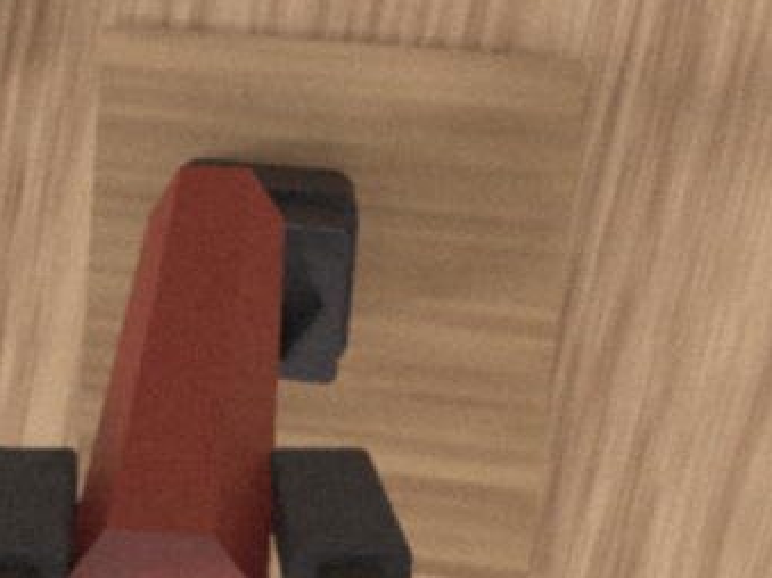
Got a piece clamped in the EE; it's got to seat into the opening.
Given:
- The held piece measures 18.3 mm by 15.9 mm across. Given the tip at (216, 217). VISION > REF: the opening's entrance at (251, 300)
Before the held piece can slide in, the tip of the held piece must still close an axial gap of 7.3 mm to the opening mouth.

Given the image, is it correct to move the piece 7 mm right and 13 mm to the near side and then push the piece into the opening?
No. That move goes the wrong way. Tilt the piece's rear end 4° left and 19° to the near side, pivoting on its tip. Turn it 3° clockwise, as seen from its rear end. Move the piece 7 mm right and 13 mm to the far side. Then slide it straight in.
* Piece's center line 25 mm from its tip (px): (199, 337)
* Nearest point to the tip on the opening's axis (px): (248, 317)
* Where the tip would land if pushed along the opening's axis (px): (220, 204)
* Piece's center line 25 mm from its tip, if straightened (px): (197, 271)
